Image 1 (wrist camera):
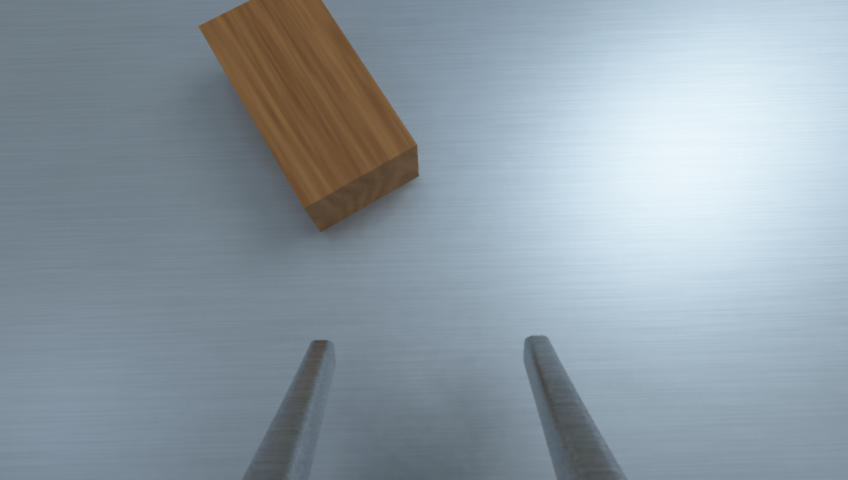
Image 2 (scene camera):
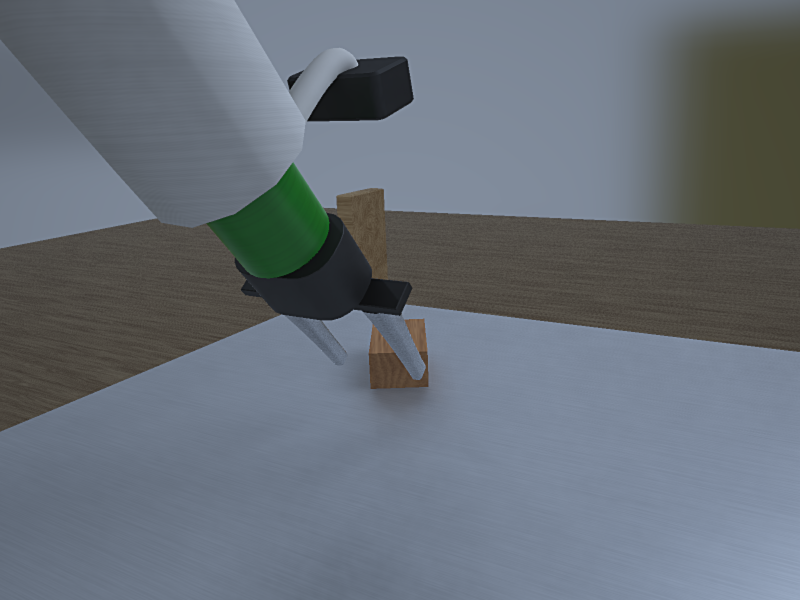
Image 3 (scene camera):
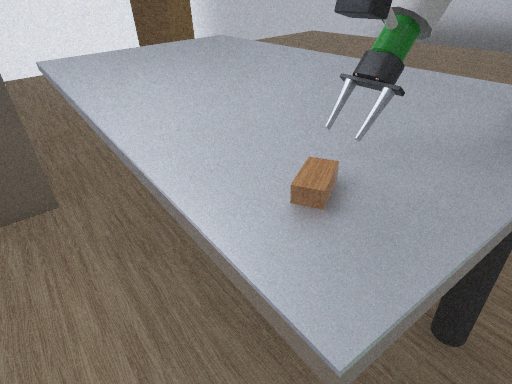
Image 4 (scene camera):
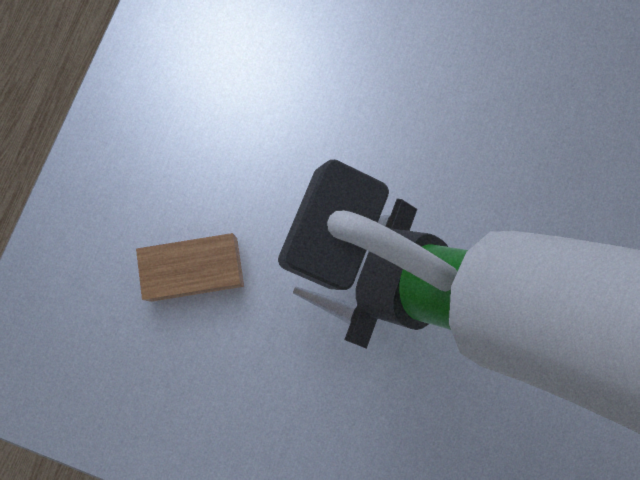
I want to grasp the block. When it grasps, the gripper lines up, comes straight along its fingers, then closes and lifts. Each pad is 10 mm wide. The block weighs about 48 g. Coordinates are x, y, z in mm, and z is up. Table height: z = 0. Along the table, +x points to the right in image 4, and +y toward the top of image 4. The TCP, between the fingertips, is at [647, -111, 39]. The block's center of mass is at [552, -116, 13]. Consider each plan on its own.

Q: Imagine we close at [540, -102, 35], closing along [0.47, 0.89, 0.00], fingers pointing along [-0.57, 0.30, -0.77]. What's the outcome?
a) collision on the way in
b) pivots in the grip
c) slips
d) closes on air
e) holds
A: d

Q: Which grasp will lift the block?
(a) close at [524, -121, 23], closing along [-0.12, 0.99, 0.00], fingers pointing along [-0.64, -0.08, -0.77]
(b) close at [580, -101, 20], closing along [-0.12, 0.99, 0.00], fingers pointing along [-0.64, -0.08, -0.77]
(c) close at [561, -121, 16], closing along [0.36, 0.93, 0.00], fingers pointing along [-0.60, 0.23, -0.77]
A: (a)

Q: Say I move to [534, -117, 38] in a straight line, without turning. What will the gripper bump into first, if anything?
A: Nothing

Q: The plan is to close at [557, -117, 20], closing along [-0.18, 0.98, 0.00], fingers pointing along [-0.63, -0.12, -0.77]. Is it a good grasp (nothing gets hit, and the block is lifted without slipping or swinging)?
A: Yes

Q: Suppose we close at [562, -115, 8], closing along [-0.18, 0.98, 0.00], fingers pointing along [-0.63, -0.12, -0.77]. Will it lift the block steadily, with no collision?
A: Yes

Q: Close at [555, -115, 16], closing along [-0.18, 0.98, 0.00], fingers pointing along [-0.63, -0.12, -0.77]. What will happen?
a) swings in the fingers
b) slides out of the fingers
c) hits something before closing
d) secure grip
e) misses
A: d

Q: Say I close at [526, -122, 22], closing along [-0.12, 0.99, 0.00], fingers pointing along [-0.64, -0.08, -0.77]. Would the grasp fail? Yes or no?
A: No

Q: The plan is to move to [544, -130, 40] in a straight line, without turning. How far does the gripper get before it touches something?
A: All the way

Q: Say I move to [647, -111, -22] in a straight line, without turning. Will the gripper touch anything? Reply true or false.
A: true
